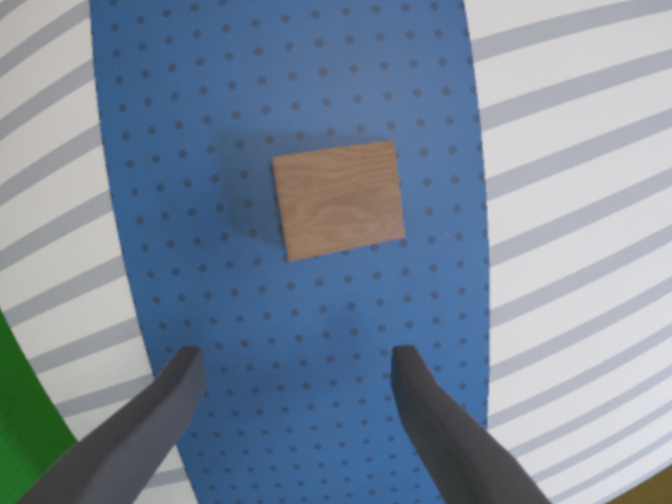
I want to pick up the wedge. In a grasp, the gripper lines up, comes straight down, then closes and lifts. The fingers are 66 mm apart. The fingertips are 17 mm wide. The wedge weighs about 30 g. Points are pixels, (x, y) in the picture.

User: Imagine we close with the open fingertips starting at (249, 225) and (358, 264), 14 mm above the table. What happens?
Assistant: It slips out of the fingers as they lift.
